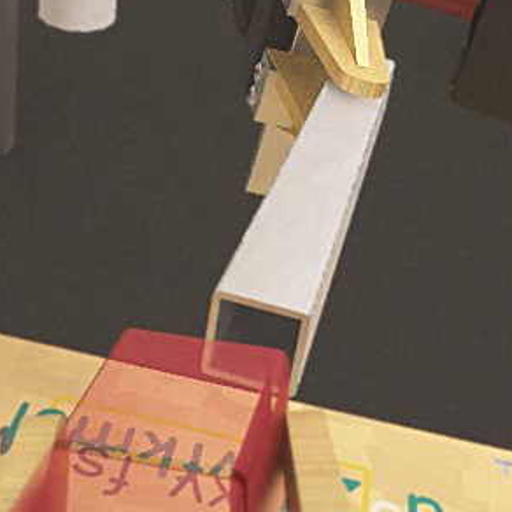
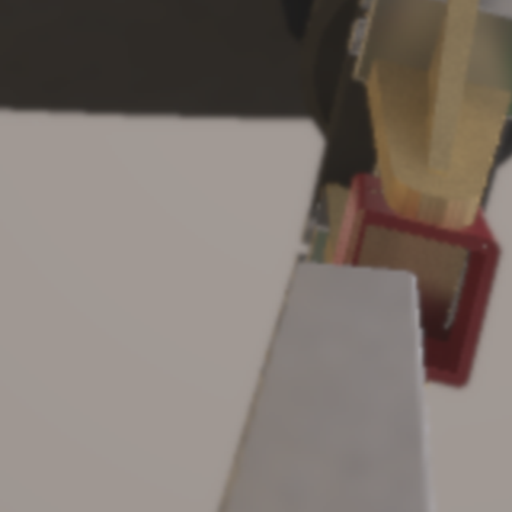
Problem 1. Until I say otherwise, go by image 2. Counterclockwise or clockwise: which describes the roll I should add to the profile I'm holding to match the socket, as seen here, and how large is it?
Clockwise, 9.0°.
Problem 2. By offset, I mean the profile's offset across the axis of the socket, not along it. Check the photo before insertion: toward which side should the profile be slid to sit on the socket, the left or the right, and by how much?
The right, 8.6 mm
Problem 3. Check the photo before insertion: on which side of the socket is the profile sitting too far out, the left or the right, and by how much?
The left, 8.6 mm
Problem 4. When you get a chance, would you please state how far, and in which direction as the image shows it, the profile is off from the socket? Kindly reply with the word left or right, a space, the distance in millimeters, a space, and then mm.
left 8.6 mm
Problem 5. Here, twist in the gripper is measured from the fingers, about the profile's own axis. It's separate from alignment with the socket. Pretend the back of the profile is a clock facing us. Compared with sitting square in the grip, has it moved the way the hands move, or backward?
It has moved the way the hands move, 7.3°.
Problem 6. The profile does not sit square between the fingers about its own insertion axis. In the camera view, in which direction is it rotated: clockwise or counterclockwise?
Clockwise
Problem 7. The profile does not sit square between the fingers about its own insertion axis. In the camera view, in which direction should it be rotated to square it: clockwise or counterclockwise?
Counterclockwise
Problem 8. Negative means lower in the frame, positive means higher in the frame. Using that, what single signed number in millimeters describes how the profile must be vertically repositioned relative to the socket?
-1.7 mm
